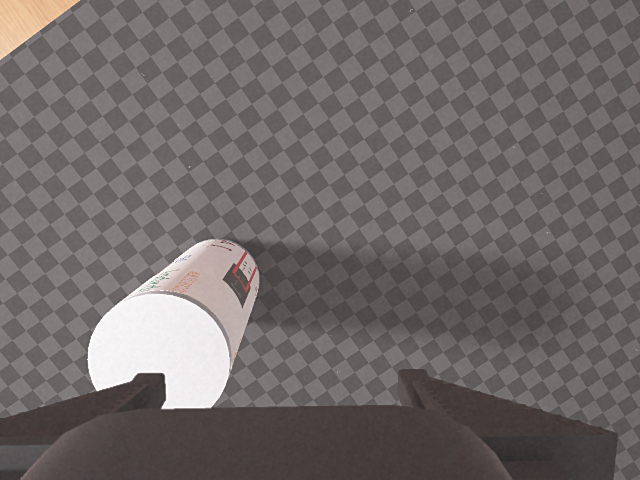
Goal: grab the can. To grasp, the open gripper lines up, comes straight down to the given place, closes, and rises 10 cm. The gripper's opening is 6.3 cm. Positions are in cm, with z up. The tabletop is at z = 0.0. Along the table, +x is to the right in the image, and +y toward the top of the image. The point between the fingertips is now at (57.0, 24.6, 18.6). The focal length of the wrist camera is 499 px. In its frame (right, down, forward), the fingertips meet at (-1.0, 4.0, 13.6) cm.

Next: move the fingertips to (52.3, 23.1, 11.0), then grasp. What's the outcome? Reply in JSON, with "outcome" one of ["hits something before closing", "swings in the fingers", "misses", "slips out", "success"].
{"outcome": "success"}

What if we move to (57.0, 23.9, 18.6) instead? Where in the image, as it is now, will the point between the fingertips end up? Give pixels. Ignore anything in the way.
(283, 407)

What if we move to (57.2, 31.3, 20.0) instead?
(288, 131)

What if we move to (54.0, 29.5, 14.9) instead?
(197, 193)

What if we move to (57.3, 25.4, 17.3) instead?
(295, 337)
